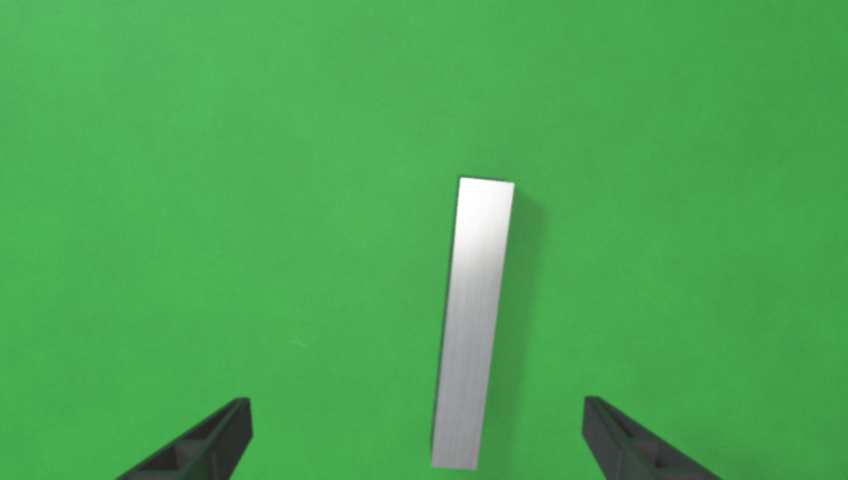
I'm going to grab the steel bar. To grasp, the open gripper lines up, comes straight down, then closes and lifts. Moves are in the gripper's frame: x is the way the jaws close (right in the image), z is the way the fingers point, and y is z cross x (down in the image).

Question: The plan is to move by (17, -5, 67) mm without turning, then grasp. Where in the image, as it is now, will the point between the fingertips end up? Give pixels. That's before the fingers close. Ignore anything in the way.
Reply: (455, 320)

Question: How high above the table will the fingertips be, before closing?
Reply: 7 mm

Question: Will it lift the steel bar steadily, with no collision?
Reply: Yes
